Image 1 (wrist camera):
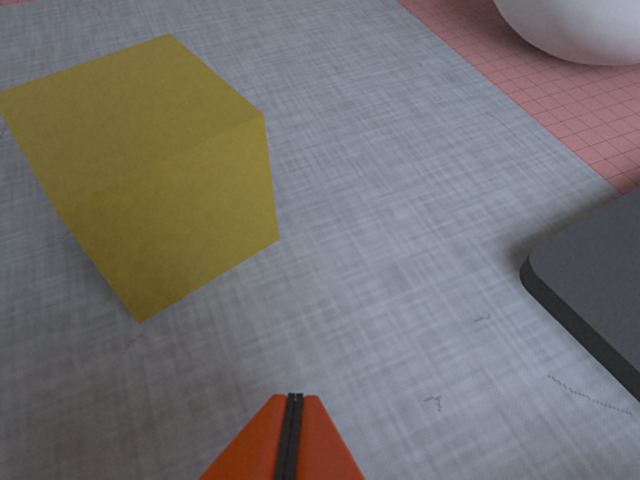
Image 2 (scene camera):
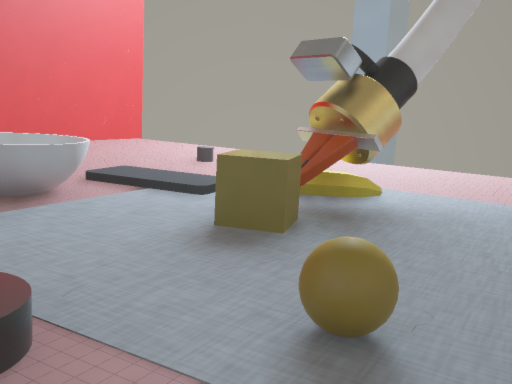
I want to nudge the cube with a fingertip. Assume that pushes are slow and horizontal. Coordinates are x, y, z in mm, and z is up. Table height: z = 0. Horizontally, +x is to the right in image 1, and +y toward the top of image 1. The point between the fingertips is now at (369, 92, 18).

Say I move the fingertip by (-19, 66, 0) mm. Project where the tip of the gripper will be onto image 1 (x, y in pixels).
(242, 202)

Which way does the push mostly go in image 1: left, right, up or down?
up

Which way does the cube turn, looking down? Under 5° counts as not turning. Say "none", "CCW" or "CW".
CCW

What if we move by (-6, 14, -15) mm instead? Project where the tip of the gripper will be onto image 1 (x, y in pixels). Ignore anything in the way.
(279, 376)

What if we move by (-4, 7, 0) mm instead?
(278, 384)
